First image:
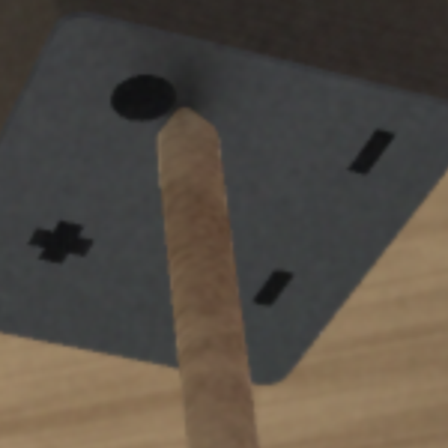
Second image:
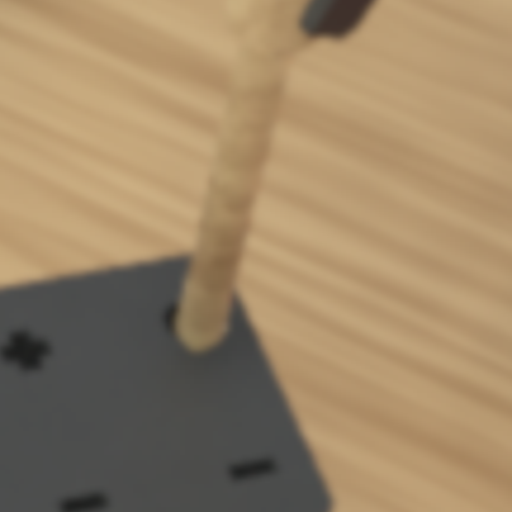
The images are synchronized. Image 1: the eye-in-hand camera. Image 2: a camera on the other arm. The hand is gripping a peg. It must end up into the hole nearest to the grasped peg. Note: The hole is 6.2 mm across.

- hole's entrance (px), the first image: (143, 98)
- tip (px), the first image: (184, 113)
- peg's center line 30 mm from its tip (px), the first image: (213, 367)
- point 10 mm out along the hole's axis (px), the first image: (151, 176)
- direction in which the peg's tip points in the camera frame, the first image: [0.01, -0.77, 0.63]
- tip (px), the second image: (195, 346)
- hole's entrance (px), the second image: (187, 320)
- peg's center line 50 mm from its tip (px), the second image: (269, 35)
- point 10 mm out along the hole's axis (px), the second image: (200, 266)
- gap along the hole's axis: 0.2 mm
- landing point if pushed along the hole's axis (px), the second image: (195, 347)
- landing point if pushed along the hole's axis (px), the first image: (183, 112)

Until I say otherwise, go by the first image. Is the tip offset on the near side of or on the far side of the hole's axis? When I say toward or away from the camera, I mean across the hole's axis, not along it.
far side

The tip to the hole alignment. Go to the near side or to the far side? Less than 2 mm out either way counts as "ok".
near side

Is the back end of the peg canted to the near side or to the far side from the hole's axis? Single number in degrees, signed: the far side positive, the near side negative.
0.1

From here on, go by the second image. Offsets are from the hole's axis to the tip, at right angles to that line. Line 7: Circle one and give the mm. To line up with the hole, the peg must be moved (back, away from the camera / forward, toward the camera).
Back, away from the camera, 4.1 mm
